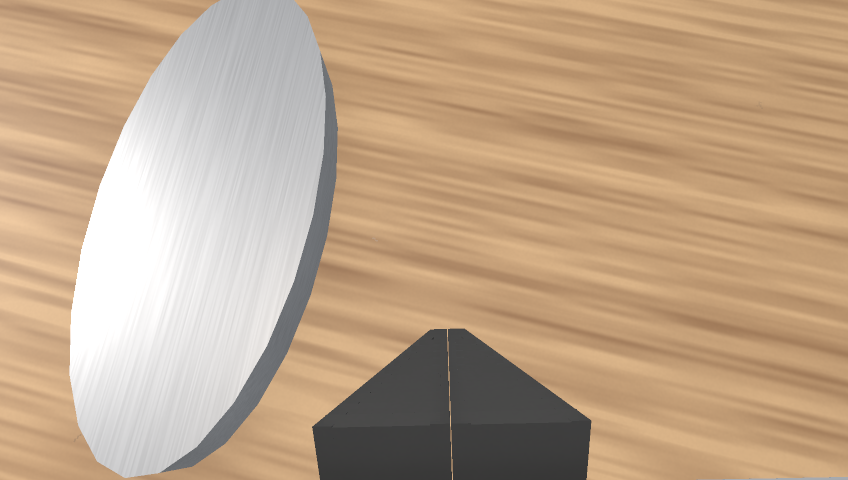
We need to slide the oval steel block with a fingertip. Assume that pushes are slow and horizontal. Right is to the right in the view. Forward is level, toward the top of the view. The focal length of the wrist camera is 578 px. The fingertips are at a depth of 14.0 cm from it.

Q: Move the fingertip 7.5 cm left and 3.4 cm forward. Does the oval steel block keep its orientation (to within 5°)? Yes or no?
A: No
